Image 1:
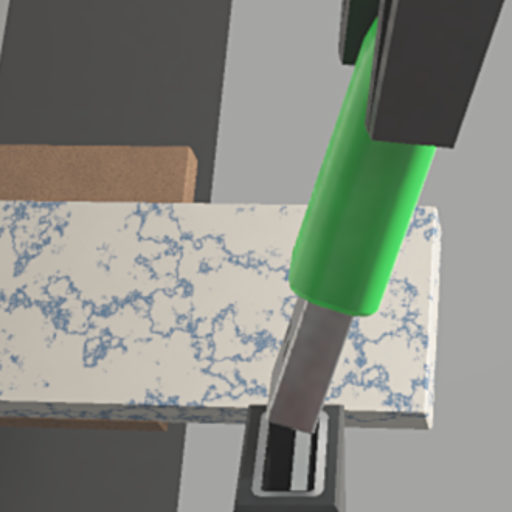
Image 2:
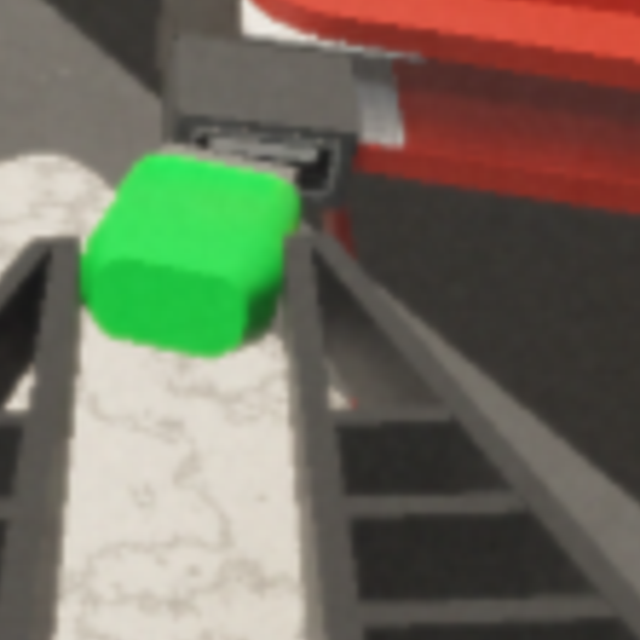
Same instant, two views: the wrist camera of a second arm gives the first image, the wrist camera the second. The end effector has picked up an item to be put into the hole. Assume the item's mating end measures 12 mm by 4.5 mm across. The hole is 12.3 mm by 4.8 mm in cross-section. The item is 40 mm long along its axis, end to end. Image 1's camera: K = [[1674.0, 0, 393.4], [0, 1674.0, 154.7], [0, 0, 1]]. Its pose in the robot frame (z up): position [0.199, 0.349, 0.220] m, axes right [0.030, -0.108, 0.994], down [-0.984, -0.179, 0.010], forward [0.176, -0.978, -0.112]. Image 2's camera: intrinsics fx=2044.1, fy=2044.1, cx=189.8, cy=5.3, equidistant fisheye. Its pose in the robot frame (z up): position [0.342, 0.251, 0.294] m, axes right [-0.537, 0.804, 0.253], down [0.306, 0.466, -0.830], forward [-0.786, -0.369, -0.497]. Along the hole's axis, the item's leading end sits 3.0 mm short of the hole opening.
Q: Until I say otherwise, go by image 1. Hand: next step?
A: Tilt the item's rear end 20° left and 10° toward the camera, pivoting on its tip. Shift the item 3.3 mm toward the camera. Then guide it straight in.
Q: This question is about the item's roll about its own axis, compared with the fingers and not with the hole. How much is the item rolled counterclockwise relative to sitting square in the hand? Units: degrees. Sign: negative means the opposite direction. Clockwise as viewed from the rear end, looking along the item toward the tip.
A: -11
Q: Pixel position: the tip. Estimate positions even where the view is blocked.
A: (291, 403)
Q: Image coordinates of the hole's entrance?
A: (291, 451)
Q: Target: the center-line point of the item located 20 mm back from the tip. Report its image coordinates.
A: (360, 205)
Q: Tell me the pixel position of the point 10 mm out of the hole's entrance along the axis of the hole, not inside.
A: (288, 357)
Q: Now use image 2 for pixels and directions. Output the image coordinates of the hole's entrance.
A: (262, 162)
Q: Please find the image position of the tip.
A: (226, 178)
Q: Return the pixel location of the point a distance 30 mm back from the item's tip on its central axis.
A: (184, 271)
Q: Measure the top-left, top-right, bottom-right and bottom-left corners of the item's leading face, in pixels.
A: (165, 140), (298, 167), (288, 215), (156, 189)
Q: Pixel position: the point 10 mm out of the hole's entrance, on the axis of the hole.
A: (268, 226)
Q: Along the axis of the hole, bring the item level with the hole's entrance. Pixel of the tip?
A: (225, 159)
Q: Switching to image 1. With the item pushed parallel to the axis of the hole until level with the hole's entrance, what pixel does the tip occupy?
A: (292, 431)
